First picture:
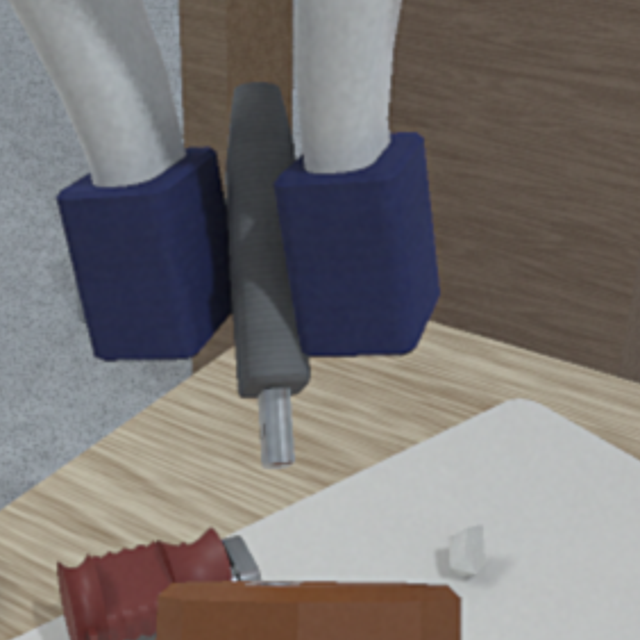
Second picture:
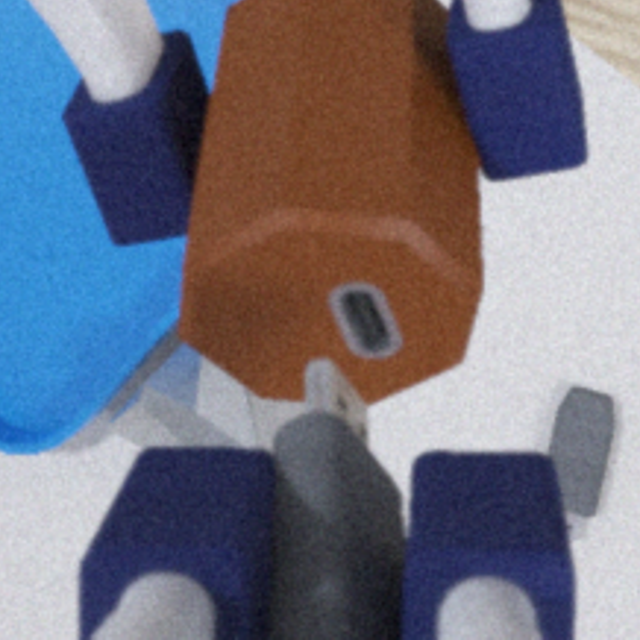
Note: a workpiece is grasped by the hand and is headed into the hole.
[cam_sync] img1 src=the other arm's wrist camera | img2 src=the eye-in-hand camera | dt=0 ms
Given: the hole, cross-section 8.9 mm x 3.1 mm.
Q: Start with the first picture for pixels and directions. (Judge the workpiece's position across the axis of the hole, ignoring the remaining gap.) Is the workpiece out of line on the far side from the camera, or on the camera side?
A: On the camera side, 5.5 mm.
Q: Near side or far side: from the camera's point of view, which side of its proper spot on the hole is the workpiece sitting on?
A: Near side
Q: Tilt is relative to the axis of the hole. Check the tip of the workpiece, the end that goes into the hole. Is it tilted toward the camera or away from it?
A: Away from it
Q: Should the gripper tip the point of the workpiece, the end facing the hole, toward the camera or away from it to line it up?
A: Toward the camera
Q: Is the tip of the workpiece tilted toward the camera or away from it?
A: away
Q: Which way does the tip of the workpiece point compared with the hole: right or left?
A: Right
